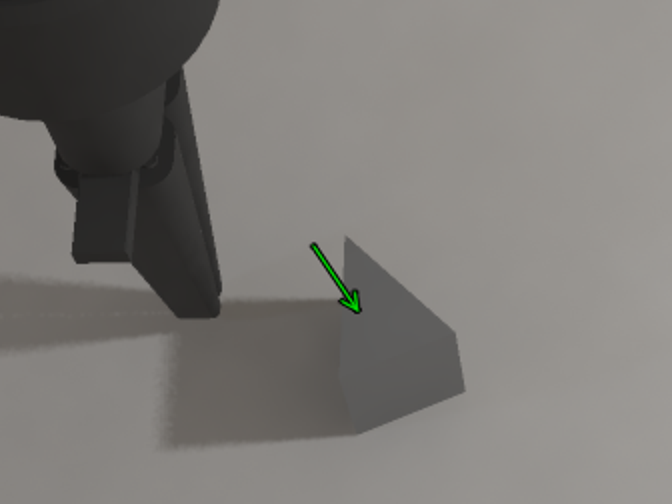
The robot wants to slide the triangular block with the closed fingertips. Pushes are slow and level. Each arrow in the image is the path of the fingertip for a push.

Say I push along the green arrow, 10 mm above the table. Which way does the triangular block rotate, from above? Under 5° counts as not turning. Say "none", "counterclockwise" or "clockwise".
clockwise
